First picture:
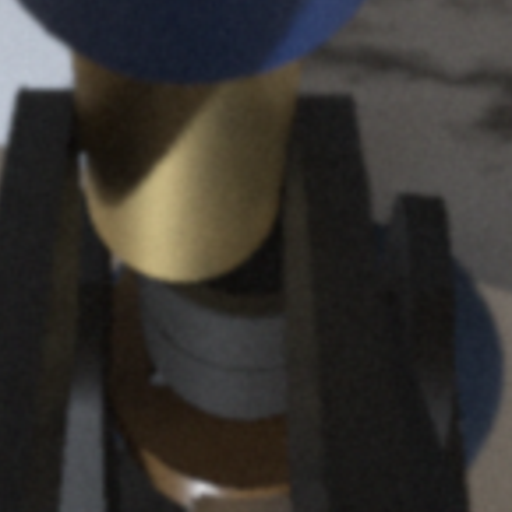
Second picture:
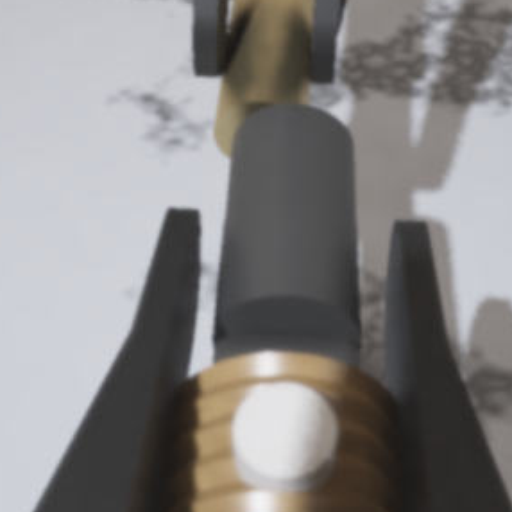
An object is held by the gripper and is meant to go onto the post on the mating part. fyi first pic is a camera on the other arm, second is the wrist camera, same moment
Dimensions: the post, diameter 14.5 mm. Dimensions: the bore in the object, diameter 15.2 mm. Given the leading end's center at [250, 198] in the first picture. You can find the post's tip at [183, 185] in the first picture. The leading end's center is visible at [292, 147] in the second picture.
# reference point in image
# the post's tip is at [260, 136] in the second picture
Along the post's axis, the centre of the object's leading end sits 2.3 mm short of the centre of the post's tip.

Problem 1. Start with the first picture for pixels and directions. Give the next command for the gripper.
Move the object 5.1 mm left. Then push it straight on.
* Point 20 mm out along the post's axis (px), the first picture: [181, 254]
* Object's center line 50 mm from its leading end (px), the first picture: [243, 353]
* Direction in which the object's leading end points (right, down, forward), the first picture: [0.00, -0.48, -0.88]
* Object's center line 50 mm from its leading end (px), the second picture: [282, 457]
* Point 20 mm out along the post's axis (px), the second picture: [249, 238]
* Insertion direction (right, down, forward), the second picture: [0.04, -0.67, 0.74]
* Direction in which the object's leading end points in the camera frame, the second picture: [0.01, -0.65, 0.76]
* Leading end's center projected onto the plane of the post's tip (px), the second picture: [293, 137]
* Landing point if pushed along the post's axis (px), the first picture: [251, 189]
